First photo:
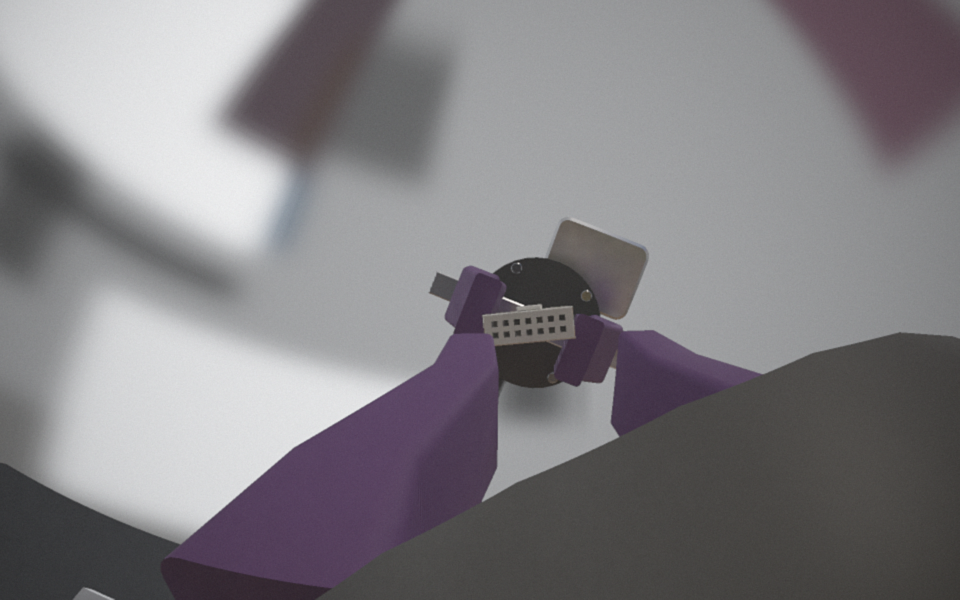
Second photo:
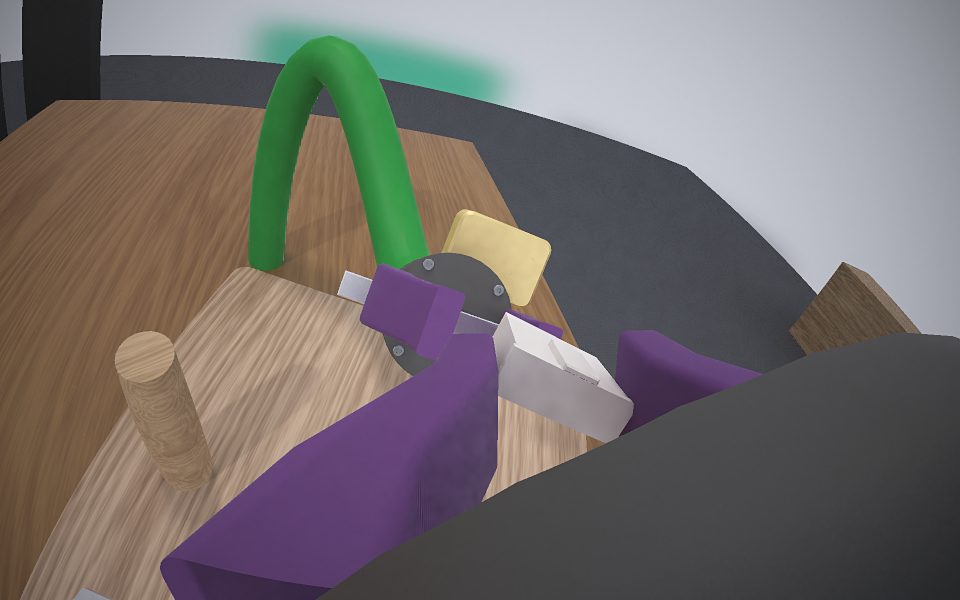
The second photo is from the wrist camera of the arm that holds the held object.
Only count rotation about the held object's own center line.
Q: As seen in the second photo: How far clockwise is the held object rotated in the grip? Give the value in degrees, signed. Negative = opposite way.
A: 28
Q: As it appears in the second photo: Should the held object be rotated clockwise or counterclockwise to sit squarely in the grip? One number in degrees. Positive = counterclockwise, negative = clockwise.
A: 28
